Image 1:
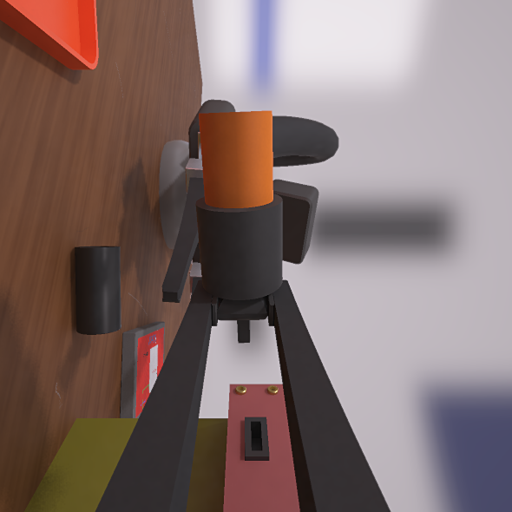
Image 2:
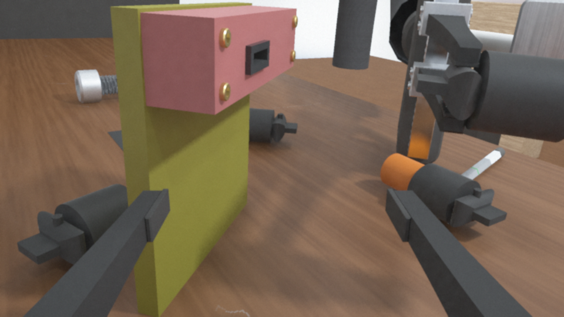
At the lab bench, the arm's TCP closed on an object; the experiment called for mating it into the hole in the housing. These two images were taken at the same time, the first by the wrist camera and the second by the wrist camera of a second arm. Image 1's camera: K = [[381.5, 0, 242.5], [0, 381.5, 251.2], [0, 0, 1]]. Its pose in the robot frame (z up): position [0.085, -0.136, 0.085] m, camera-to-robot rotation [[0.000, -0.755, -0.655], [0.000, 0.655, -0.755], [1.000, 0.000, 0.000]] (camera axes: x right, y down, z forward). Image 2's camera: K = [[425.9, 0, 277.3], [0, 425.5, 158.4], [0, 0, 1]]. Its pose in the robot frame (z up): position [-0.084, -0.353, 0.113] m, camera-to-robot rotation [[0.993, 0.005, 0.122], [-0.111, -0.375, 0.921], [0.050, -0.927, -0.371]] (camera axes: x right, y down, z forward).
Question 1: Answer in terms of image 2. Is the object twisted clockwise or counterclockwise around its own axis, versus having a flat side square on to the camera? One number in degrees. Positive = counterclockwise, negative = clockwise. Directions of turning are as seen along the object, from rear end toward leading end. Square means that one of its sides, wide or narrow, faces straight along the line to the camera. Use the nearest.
+8

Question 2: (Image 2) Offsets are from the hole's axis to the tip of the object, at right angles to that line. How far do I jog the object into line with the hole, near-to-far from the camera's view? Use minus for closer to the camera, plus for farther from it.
-8.7 mm

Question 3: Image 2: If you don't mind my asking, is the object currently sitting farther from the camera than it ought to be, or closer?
farther

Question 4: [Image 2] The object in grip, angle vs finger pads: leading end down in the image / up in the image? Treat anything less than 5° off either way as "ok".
ok

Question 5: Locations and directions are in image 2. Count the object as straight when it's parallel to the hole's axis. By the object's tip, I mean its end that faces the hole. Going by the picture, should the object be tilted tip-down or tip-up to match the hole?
tip-down

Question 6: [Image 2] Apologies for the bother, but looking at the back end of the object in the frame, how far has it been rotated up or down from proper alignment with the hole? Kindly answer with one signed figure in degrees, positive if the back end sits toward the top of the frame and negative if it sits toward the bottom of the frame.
-2°

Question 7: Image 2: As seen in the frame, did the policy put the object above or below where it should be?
Below

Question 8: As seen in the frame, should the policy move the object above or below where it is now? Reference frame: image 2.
Above

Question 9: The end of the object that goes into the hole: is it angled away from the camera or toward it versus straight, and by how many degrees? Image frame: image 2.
Toward the camera, 2°

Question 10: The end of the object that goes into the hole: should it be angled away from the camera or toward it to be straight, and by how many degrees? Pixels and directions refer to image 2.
Away from the camera, 2°

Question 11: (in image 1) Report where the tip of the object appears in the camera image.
x=244, y=331

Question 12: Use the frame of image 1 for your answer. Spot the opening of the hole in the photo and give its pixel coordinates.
x=256, y=435

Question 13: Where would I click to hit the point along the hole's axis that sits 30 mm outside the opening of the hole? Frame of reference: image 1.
x=257, y=372

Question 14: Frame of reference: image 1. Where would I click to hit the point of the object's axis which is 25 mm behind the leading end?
x=241, y=262

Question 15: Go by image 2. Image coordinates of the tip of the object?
x=416, y=82

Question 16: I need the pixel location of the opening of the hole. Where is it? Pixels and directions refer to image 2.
x=260, y=56

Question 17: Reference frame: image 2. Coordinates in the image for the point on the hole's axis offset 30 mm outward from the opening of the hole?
x=347, y=65

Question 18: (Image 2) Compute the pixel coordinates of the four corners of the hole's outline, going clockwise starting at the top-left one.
x=253, y=53, x=267, y=48, x=267, y=60, x=253, y=66

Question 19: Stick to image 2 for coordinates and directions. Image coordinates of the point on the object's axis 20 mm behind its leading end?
x=478, y=90

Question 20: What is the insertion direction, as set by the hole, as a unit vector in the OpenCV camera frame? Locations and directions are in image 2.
[-0.96, -0.15, 0.24]

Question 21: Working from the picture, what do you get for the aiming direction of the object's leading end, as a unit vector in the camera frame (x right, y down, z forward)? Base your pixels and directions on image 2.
[-0.96, -0.17, 0.20]

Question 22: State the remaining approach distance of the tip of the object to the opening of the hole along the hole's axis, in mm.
52.5 mm

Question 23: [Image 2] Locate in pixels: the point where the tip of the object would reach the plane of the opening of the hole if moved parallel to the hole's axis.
x=267, y=67

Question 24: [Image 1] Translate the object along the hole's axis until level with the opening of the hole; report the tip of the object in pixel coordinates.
x=244, y=451
